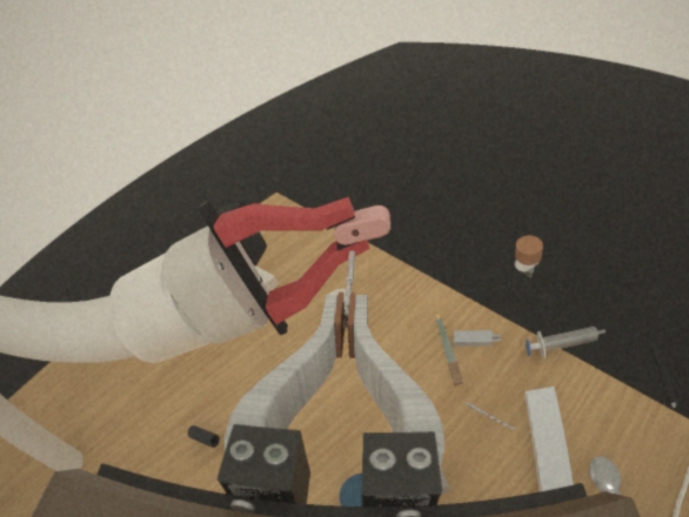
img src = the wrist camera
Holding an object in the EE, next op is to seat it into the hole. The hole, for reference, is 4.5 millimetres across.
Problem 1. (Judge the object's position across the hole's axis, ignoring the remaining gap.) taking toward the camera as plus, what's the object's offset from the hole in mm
+1.2 mm
